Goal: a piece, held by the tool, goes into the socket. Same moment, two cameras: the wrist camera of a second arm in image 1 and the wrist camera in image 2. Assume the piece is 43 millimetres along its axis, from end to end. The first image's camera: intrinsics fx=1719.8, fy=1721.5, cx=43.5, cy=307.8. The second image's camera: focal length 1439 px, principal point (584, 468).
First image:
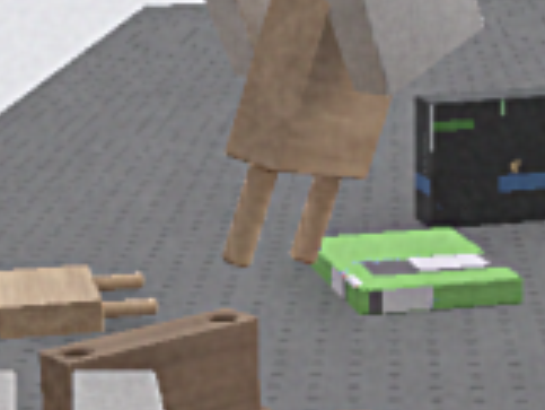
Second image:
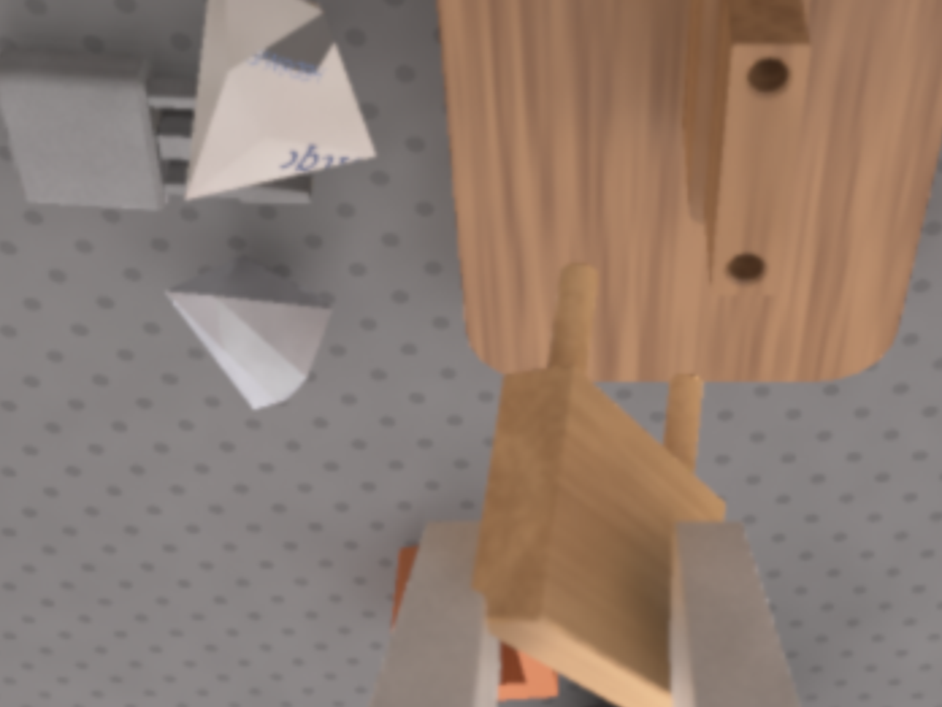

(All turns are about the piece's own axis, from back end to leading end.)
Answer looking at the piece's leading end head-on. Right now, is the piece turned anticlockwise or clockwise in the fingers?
Clockwise

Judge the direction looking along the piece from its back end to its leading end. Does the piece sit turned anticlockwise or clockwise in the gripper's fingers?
Anticlockwise

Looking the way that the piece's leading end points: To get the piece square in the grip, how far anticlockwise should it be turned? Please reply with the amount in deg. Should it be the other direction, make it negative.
-28.7
